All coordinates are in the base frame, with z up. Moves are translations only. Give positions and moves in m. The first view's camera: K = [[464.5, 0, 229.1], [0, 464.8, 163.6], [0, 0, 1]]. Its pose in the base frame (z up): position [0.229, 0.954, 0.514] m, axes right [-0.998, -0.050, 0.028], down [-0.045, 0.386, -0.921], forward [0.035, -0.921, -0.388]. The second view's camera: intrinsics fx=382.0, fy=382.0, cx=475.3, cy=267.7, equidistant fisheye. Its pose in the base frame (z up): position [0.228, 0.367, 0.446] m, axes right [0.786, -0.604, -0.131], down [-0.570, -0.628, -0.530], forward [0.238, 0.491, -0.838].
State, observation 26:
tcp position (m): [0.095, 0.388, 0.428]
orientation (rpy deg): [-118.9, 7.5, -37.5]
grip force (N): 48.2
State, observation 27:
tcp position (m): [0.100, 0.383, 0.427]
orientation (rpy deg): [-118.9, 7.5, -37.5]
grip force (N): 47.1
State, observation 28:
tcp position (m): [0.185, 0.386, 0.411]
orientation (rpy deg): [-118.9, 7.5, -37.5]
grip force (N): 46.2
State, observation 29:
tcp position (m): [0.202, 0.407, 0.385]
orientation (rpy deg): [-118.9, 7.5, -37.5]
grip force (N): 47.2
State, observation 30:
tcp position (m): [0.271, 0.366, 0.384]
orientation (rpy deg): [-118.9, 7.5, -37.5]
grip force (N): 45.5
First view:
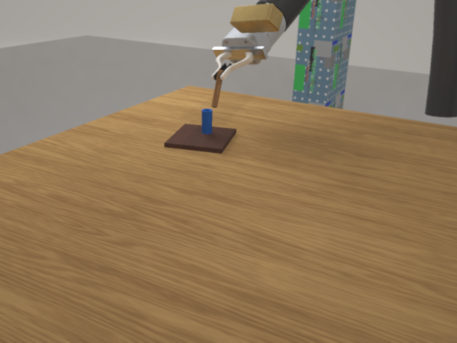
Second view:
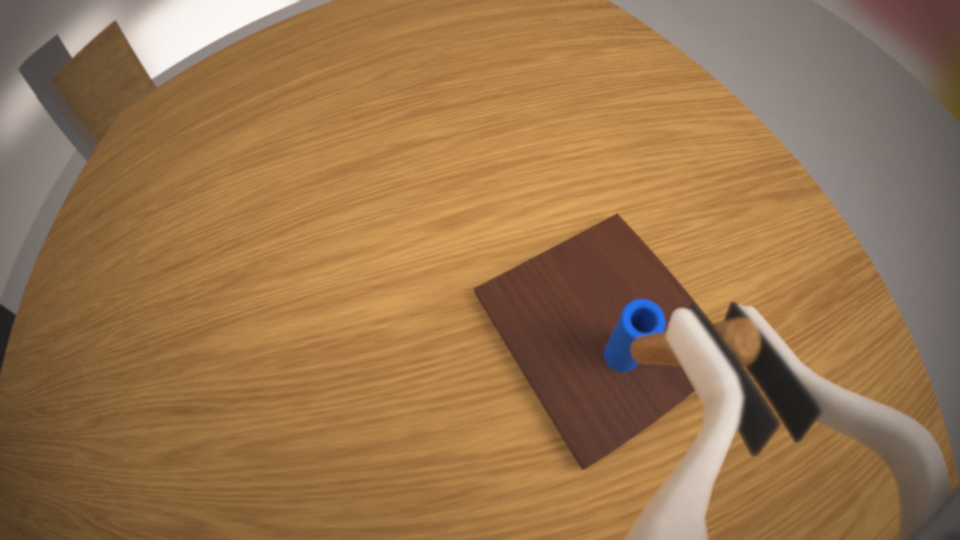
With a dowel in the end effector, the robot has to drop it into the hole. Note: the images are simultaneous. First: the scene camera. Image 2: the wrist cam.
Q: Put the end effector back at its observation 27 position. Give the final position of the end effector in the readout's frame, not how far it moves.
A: [0.100, 0.383, 0.427]
